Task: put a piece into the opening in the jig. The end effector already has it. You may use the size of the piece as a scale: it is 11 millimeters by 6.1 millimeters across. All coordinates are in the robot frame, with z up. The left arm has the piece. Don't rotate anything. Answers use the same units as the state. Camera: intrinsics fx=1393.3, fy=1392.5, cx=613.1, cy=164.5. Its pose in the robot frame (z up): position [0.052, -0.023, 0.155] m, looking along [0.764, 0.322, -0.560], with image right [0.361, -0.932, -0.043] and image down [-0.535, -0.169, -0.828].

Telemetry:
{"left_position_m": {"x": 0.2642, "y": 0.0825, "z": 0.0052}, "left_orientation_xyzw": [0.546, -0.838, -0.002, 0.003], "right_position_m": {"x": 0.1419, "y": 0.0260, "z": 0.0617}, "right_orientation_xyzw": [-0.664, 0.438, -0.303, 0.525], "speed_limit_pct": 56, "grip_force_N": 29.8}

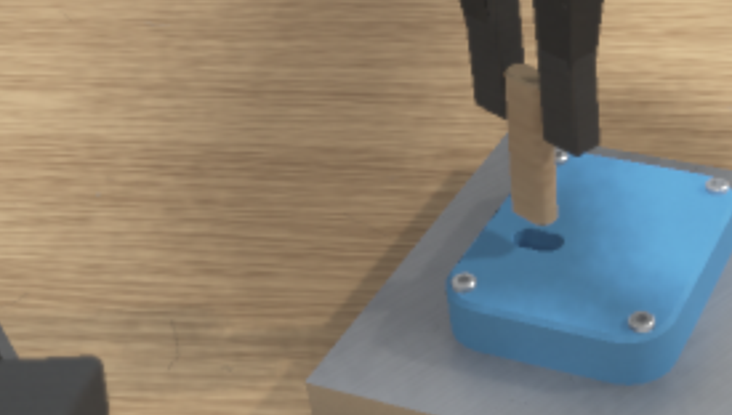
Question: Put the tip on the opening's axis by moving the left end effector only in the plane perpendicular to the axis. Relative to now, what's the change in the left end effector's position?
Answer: {"x": 0.0002, "y": 0.0000, "z": 0.0000}
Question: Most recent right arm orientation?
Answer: [-0.664, 0.438, -0.303, 0.525]
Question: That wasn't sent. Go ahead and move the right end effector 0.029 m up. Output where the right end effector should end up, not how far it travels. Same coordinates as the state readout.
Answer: {"x": 0.1419, "y": 0.0260, "z": 0.0907}
